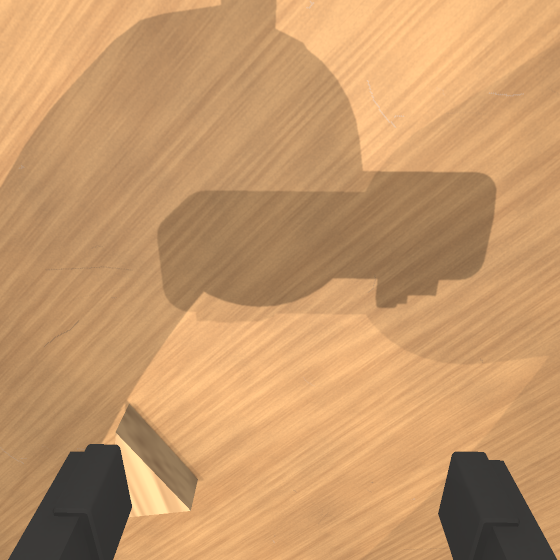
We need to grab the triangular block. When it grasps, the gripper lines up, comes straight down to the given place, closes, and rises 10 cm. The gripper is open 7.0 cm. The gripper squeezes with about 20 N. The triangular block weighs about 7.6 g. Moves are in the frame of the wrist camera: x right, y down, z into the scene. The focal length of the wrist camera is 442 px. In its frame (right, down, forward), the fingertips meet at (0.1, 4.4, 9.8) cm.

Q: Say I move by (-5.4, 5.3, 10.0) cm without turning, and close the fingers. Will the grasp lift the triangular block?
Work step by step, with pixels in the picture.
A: Open fingertips: (83, 496) and (239, 500)
Their height above the table: 0.6 cm
Way in: clear.
The fingers overlap it by 1.0 cm from their tips.
Width at the pads: 3.2 cm
Once gripped, the pads press on it head-on.
Weight: about 7.6 g
Center of mass: (146, 473), 1.4 cm horizontally from the middle of where it's gripped
The pads can hold that.
Answer: Yes.
